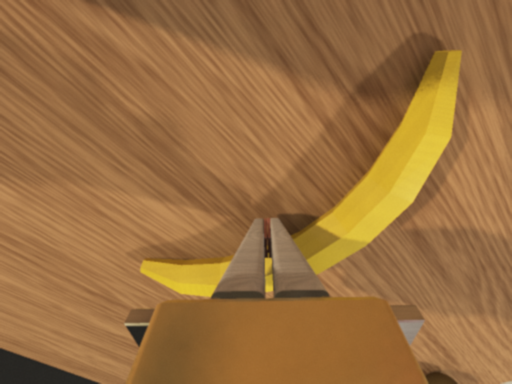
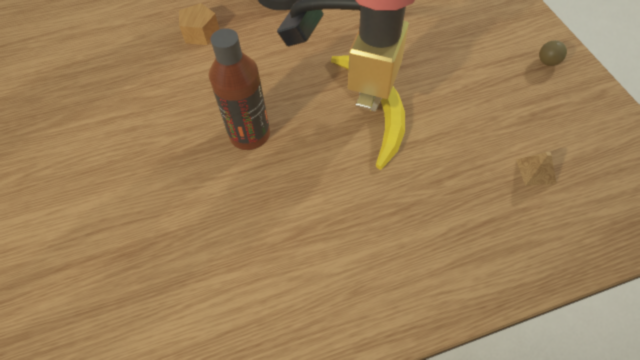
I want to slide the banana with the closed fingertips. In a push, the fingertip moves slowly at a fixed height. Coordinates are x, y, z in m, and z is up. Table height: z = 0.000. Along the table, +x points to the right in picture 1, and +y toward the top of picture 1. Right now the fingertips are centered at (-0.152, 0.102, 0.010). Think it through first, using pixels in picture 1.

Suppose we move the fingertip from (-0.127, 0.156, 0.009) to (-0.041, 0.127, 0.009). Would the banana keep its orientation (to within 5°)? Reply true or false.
Center of mass: (296, 238)
Path: (328, 132) to (493, 189)
Looking along the push, its line passes 0.060 m left of the center of mass.
Pushing on the left turns it clockwise.
Answer: false
